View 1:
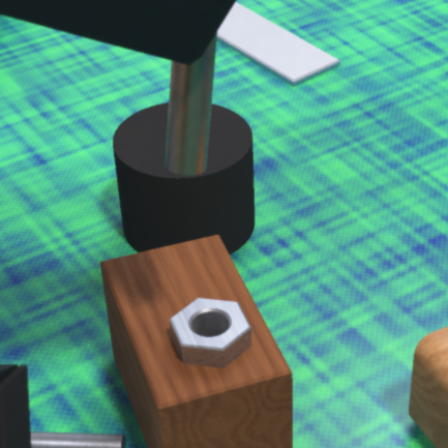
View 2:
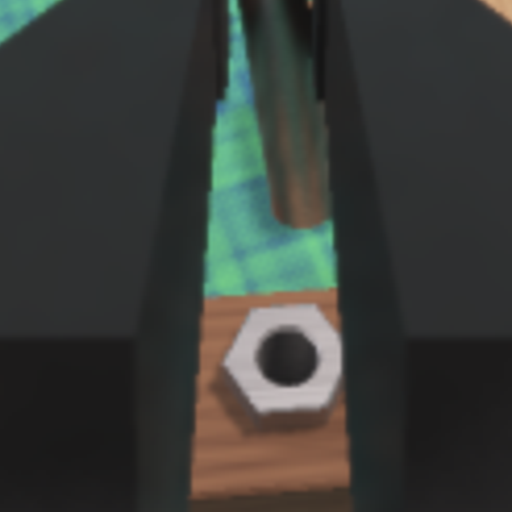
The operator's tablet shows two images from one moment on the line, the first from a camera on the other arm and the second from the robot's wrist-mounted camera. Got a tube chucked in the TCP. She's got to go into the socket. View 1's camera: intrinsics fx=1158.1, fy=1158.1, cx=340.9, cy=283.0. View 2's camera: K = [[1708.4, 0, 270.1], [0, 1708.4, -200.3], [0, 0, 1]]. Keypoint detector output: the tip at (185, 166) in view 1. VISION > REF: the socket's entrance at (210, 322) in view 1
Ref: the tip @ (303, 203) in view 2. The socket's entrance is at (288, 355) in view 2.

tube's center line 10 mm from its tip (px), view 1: (189, 118)
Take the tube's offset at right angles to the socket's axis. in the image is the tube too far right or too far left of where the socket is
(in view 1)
too far left
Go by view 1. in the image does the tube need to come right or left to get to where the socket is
right
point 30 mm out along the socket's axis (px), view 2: (289, 239)
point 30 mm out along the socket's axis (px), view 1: (202, 212)
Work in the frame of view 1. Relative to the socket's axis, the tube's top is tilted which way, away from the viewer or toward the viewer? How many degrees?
8° away
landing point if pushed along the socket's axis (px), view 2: (299, 376)
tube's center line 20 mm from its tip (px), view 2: (286, 84)
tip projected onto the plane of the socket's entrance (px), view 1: (197, 329)
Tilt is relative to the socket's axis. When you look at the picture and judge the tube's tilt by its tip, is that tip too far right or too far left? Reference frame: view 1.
The tip is too far left.
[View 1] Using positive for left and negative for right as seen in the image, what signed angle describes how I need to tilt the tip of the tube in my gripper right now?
-7°
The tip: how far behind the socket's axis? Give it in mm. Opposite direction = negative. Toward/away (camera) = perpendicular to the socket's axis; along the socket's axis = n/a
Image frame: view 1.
-2.1
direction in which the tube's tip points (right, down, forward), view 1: [-0.14, 0.84, 0.52]
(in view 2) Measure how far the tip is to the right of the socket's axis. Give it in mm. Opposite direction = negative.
1.6
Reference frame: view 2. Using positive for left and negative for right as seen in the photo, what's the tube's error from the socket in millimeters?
-1.6 mm
